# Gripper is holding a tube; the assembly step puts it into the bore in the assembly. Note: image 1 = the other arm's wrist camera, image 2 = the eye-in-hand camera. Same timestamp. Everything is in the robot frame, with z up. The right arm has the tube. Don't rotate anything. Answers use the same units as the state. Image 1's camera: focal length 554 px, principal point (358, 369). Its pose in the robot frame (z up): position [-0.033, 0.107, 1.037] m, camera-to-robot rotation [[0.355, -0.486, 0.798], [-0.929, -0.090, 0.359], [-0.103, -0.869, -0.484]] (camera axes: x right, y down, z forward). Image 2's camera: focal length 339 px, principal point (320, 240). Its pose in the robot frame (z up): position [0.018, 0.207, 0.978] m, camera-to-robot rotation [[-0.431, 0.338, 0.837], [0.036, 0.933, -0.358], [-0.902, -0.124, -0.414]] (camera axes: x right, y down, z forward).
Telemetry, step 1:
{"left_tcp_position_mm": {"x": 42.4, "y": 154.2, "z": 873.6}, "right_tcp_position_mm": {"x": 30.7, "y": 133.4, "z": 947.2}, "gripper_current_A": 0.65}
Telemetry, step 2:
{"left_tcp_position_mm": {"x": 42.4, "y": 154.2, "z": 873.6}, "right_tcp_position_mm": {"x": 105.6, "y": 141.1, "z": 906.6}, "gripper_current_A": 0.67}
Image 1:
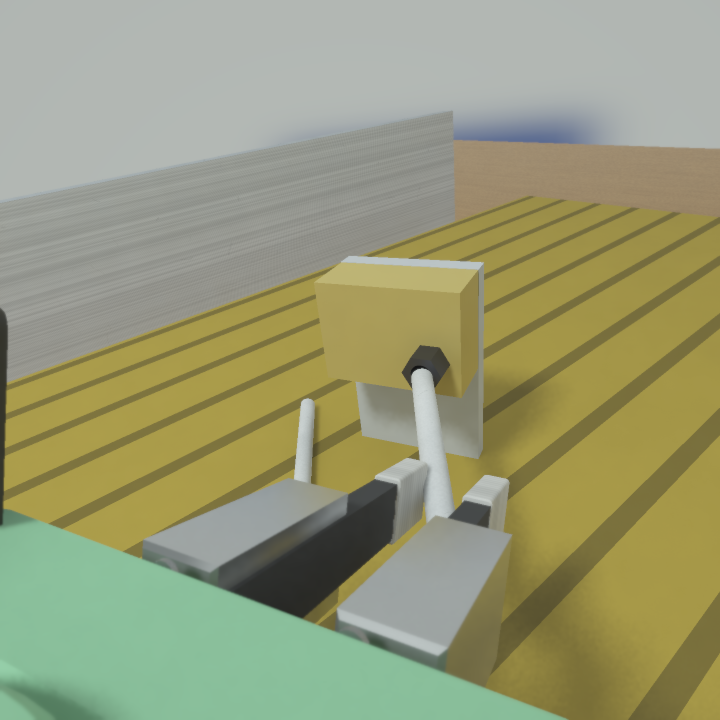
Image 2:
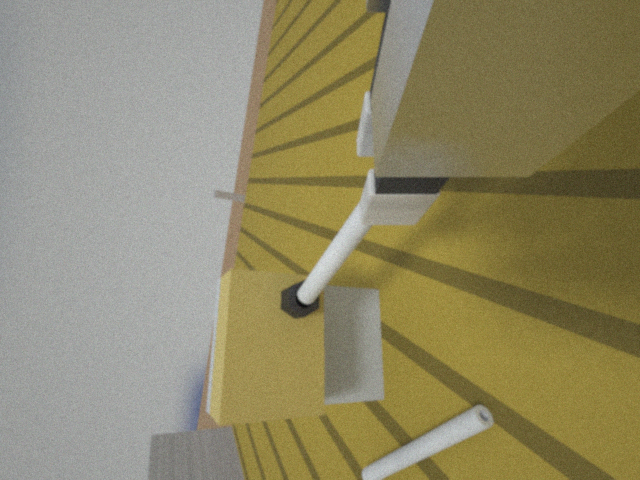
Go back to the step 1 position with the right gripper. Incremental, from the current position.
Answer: {"x": -74.9, "y": -7.7, "z": 40.6}
